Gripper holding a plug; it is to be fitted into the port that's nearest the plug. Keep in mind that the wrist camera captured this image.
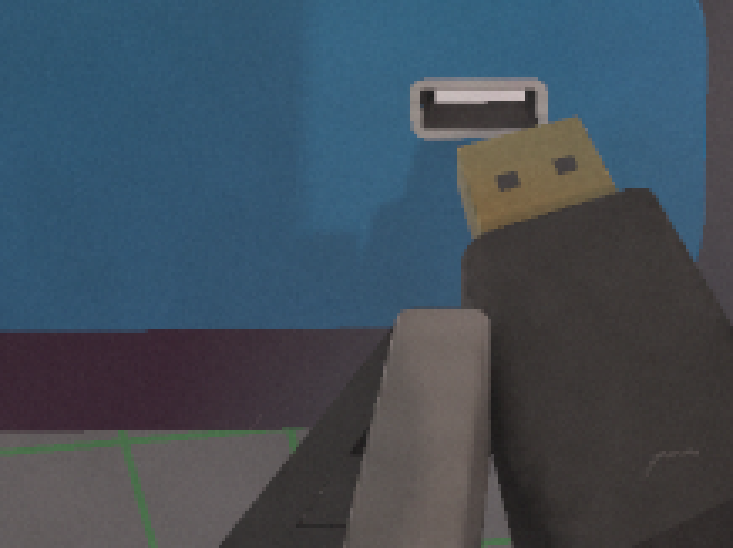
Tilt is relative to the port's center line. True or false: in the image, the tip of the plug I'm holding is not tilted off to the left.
False
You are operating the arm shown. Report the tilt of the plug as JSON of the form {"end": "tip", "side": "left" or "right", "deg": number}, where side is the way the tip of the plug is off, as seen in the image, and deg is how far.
{"end": "tip", "side": "left", "deg": 20}
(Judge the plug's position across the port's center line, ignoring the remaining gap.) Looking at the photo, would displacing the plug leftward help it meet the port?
Yes
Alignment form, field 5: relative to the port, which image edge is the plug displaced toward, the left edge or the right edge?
Right edge
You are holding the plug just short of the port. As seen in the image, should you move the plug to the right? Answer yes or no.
No
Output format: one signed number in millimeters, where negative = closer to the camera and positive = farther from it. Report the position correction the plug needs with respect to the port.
3.0
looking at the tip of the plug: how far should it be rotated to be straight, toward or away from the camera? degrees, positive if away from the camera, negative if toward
-3°
